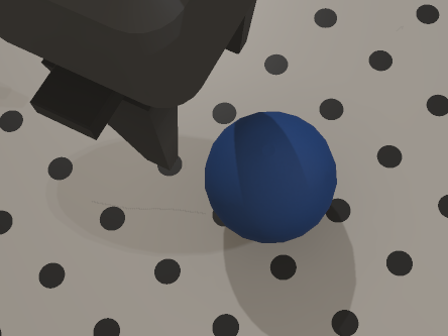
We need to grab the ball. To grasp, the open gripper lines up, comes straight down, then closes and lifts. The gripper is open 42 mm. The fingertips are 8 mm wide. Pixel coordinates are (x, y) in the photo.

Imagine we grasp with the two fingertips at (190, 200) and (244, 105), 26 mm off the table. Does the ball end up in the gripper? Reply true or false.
false
